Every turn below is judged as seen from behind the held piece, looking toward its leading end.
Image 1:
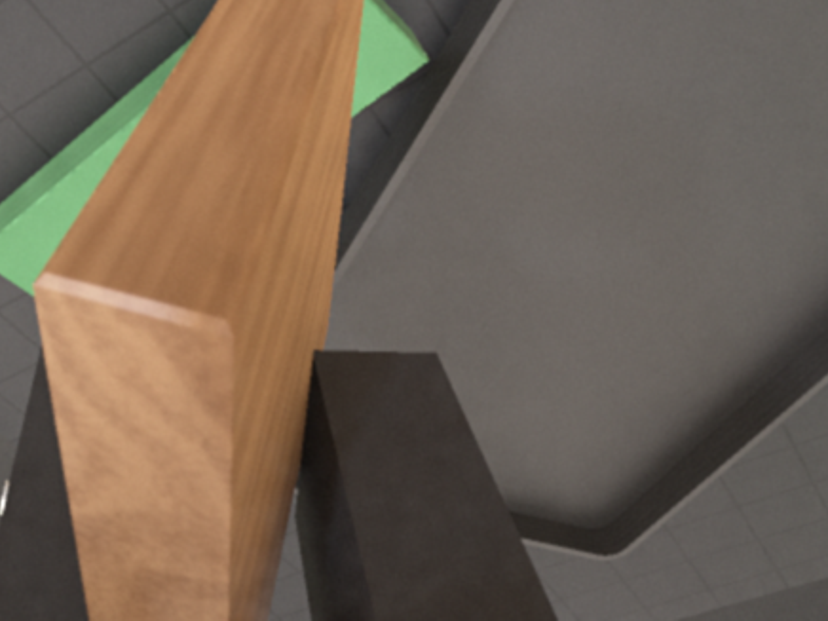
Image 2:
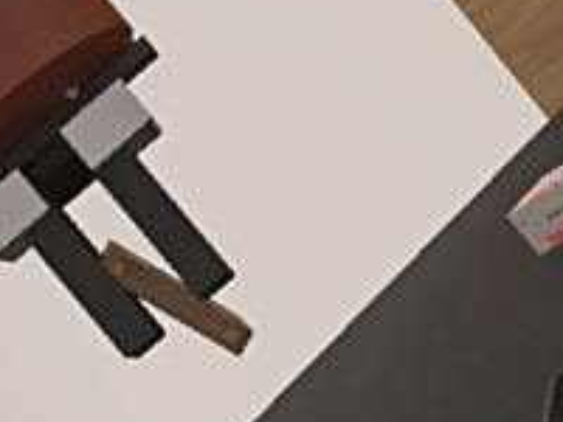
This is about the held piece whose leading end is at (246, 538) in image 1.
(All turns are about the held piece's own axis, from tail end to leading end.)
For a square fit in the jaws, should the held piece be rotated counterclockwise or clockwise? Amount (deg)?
19 deg counterclockwise
